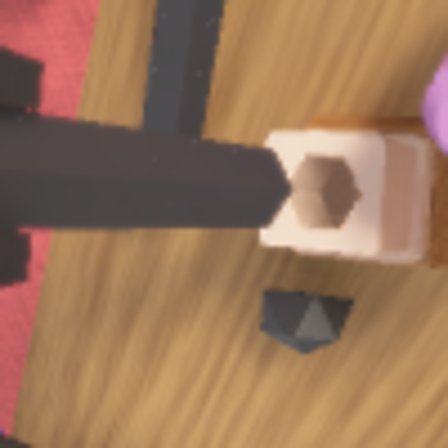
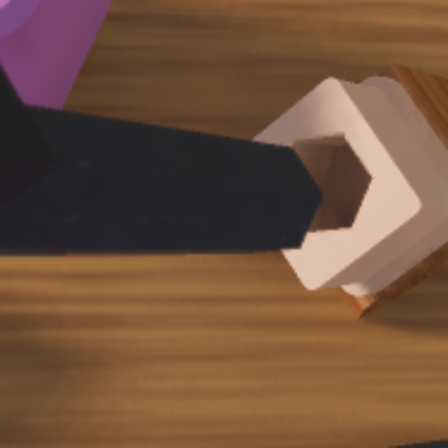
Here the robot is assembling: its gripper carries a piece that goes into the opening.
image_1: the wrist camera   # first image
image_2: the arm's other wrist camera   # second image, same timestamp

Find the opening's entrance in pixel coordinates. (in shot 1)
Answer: x=321, y=191

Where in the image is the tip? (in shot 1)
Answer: x=254, y=187

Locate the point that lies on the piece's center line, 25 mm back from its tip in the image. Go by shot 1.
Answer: x=186, y=182

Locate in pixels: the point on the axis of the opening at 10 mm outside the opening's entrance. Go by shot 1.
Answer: x=300, y=189

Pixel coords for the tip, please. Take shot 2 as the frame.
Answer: x=272, y=201

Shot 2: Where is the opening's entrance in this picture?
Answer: x=321, y=184

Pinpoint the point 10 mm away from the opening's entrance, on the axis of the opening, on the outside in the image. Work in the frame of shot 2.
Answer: x=294, y=183

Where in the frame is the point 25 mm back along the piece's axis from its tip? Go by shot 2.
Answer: x=183, y=194

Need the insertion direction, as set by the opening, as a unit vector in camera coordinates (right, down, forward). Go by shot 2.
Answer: [0.41, 0.01, 0.91]

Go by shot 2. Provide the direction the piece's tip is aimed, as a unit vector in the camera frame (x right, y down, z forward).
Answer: [0.41, 0.04, 0.91]

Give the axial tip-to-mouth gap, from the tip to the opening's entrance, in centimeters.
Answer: 2.21

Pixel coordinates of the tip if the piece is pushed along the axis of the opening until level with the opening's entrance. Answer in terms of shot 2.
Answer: x=334, y=201

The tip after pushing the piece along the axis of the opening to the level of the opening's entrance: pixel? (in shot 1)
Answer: x=305, y=191

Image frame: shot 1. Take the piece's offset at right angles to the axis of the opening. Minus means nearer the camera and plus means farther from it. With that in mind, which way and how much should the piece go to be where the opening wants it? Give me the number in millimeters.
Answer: -3.4 mm

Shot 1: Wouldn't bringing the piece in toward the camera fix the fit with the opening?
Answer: Yes

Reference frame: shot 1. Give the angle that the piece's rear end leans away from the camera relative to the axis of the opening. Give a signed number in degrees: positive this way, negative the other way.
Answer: -1

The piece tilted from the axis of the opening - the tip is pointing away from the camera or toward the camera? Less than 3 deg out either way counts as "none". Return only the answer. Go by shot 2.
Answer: none
